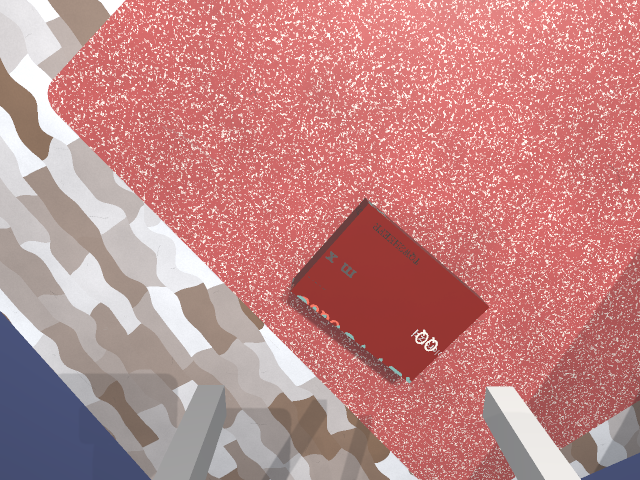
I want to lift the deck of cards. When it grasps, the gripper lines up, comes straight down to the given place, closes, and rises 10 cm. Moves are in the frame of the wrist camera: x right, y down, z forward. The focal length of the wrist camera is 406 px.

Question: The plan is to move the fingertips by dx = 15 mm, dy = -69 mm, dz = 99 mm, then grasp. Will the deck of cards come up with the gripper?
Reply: No
